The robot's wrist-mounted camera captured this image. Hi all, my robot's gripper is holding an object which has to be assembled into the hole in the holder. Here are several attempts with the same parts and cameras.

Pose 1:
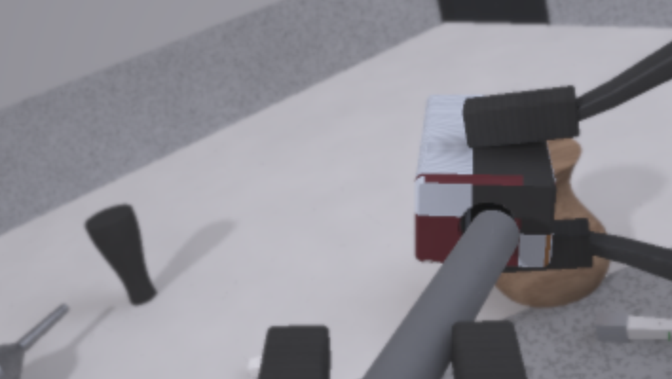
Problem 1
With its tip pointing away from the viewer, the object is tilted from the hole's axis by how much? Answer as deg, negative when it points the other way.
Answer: 3

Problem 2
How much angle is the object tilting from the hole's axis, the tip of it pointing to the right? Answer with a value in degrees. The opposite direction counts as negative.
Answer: 19

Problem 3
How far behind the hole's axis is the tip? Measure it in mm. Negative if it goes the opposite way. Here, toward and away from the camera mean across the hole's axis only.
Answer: -4.7

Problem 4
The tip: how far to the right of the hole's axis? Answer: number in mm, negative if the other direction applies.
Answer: 1.6

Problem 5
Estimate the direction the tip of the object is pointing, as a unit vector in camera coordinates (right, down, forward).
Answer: [0.43, -0.38, 0.82]

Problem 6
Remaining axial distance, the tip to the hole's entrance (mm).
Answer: 9.3 mm

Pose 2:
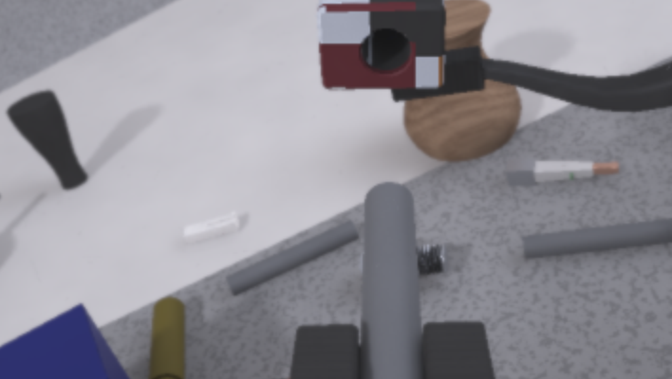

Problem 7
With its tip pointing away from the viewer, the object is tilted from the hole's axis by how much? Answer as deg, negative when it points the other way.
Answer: 1

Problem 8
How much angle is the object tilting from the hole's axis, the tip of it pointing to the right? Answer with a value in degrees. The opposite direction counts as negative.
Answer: 0

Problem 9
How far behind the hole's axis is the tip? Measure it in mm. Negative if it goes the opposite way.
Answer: 14.9

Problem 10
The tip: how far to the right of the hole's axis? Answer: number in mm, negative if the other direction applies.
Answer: 0.6

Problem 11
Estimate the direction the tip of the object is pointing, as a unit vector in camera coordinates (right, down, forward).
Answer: [0.00, -0.54, 0.84]

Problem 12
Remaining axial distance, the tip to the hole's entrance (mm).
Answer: 41.4 mm

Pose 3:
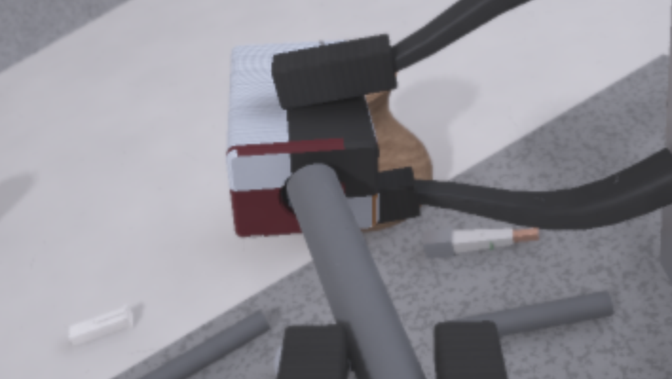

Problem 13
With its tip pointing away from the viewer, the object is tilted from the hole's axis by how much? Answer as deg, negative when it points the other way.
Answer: -11

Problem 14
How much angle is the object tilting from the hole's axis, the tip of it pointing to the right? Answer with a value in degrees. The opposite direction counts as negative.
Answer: -11

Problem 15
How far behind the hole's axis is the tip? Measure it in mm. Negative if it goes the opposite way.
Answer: -4.9

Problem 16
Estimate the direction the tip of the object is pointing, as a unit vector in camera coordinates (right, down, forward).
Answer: [-0.34, -0.65, 0.68]

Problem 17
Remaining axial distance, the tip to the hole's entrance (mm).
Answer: 2.3 mm
